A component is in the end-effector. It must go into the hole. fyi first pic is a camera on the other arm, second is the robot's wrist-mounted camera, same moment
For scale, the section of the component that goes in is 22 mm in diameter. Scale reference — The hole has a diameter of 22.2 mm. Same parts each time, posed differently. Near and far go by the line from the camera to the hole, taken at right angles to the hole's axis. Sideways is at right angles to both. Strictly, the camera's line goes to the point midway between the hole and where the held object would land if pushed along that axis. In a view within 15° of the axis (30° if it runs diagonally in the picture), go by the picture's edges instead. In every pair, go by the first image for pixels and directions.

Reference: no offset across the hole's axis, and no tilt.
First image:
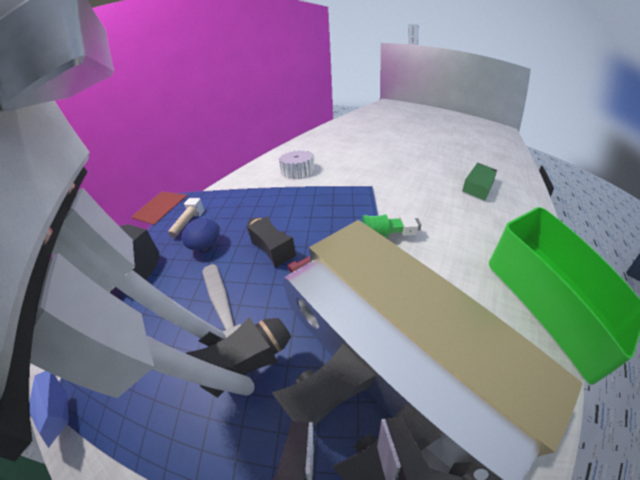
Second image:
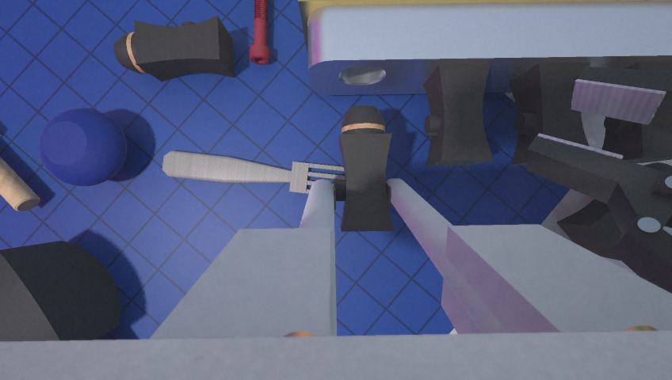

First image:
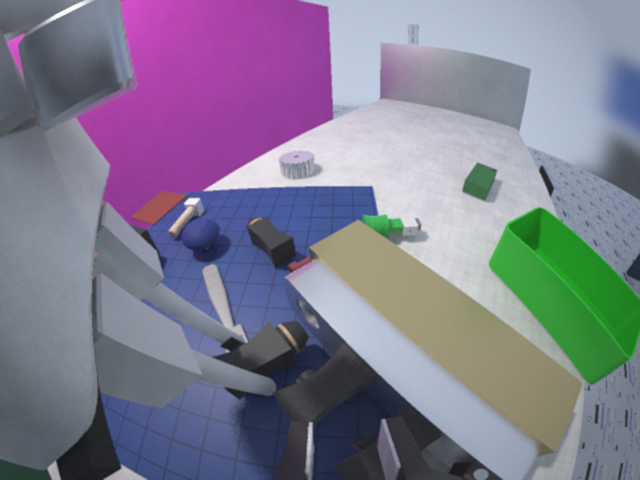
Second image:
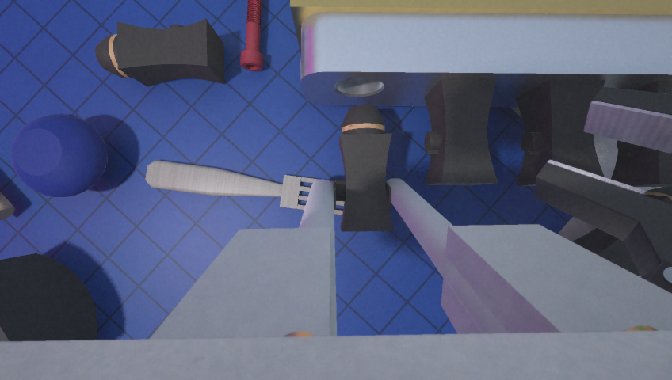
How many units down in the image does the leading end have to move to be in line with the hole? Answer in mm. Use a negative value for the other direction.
-7

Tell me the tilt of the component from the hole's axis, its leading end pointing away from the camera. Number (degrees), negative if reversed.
1
